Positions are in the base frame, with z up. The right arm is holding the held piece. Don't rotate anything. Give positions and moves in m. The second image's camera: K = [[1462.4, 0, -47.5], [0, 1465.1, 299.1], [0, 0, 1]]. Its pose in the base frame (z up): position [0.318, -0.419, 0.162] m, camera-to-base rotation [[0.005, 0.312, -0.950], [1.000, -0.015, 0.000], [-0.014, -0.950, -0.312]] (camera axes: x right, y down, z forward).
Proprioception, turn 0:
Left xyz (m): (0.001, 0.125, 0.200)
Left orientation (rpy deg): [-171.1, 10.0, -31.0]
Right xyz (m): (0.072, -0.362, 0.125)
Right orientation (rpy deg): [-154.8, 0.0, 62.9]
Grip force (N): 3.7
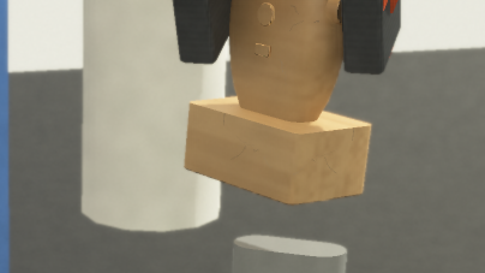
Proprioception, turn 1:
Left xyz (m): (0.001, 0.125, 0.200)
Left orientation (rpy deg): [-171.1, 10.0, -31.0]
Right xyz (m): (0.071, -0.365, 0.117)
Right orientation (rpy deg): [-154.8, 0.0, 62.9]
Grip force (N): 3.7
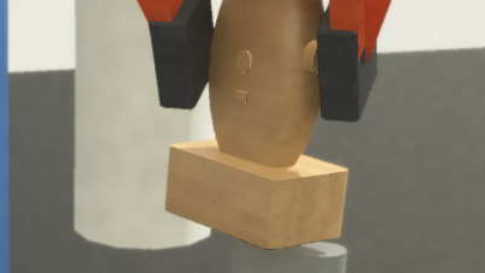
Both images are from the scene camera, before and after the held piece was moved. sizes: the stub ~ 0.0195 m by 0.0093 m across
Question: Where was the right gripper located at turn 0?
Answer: (0.072, -0.362, 0.125)
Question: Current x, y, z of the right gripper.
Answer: (0.071, -0.365, 0.117)
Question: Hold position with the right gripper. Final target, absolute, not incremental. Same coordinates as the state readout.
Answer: (0.071, -0.365, 0.117)
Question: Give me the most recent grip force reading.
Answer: 3.7 N
